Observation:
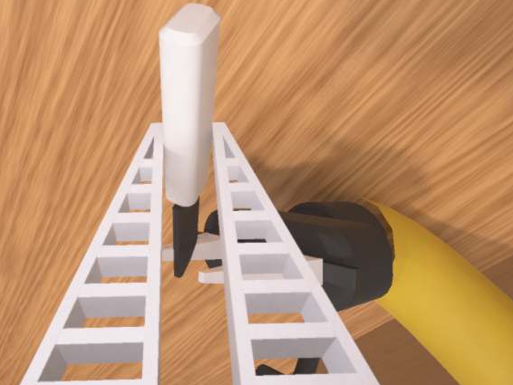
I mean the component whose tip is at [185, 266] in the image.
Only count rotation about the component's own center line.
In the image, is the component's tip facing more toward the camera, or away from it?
away
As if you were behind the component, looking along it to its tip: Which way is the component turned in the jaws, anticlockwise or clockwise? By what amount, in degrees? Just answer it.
26° clockwise
